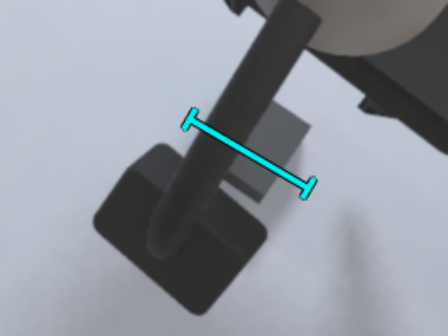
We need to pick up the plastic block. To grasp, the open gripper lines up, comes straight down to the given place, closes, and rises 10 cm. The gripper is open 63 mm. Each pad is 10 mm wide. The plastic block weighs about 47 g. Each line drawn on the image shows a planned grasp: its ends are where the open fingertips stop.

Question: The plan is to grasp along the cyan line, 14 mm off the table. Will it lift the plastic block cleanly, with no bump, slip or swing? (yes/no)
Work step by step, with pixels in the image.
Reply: Open fingertips: (189, 118) and (308, 188)
Way in: clear.
The fingers overlap it by 25 mm from their tips.
Width at the pads: 35 mm
Once gripped, the pads press on it head-on.
Weight: about 47 g
Center of mass: (252, 144), 4 mm horizontally from the middle of where it's gripped
The pads can hold that.
Answer: yes
